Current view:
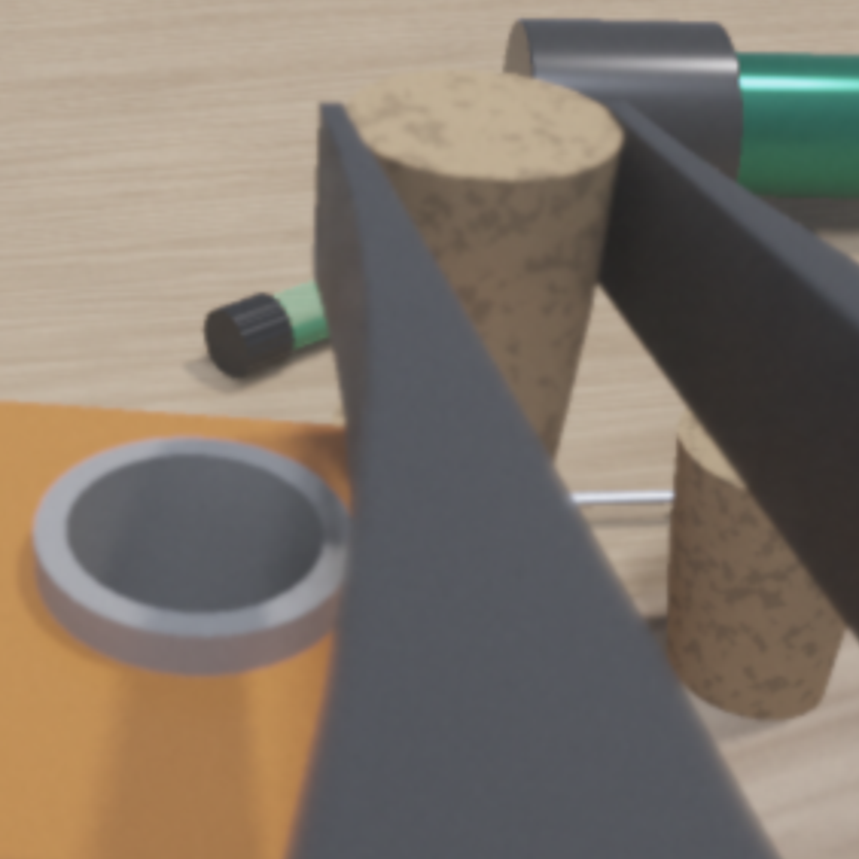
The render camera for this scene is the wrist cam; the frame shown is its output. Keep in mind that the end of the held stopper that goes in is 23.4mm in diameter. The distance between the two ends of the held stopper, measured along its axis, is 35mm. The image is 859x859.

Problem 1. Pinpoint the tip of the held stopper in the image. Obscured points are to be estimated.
(451, 445)

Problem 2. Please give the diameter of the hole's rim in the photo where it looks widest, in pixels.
259 px

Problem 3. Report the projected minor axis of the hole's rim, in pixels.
159 px

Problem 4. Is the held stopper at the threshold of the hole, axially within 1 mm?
yes

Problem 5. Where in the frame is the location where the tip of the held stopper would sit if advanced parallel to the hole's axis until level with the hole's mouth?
(451, 447)

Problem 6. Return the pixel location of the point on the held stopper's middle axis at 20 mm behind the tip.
(467, 267)

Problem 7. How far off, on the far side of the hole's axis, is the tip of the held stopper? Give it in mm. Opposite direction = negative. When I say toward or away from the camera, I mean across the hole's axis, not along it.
16.8

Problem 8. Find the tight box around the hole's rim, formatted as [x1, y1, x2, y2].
[64, 453, 323, 613]

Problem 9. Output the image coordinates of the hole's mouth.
(194, 528)
